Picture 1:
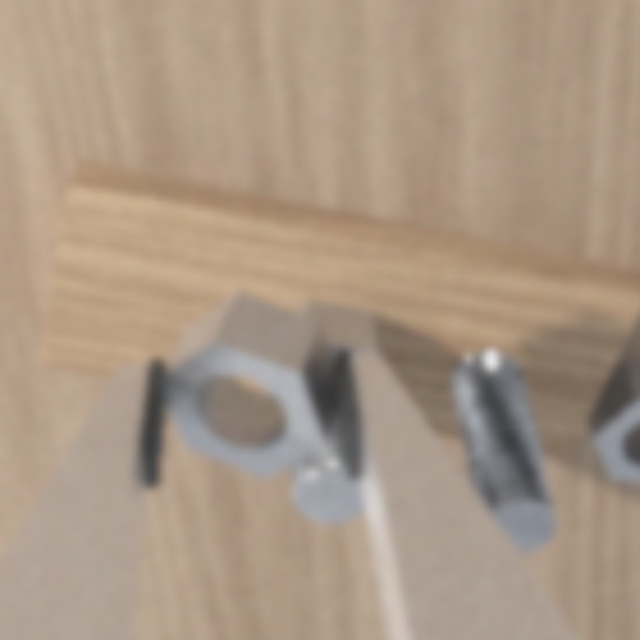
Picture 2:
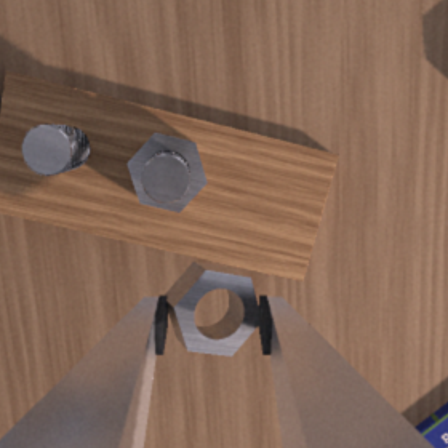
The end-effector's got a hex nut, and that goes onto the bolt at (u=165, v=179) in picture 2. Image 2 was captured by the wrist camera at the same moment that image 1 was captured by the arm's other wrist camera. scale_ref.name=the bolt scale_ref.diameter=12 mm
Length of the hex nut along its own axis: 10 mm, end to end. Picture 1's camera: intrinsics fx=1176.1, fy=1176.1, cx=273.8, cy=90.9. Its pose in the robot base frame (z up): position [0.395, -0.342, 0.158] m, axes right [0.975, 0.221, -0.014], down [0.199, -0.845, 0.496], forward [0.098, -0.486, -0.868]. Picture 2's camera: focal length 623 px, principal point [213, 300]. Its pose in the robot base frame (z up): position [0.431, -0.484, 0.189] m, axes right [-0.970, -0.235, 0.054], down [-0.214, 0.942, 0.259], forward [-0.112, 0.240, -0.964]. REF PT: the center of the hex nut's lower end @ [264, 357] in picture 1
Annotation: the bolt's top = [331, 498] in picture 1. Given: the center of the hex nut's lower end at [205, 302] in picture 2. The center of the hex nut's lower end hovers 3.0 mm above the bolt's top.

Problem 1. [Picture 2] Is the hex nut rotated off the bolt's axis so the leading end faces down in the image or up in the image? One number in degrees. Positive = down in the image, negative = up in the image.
-0.5

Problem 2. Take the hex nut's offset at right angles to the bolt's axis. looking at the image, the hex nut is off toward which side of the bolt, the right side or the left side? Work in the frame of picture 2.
the right side

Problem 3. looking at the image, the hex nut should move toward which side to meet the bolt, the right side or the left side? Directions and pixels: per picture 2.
the left side

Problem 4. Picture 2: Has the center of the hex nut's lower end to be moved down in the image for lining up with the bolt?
no

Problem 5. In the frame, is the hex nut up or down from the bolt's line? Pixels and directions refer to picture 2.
It's down from the line in the frame.

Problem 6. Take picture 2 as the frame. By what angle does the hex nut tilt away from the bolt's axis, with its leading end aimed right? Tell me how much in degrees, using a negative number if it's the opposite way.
-15.5

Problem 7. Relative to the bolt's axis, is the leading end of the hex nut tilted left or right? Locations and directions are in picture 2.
left

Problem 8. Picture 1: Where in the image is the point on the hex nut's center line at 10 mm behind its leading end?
[240, 411]

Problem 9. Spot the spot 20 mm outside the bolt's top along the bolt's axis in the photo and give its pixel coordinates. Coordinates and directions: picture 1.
[336, 620]

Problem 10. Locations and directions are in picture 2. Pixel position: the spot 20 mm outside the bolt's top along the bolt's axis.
[164, 186]

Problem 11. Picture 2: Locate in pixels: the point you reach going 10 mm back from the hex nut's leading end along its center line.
[219, 314]

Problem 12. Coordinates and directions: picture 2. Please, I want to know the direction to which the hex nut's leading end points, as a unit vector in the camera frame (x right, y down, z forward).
[-0.32, -0.25, 0.91]

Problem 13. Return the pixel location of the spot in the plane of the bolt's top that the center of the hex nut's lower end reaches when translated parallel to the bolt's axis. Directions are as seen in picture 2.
[205, 299]

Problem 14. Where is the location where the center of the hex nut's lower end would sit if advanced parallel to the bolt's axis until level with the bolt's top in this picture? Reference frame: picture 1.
[264, 342]
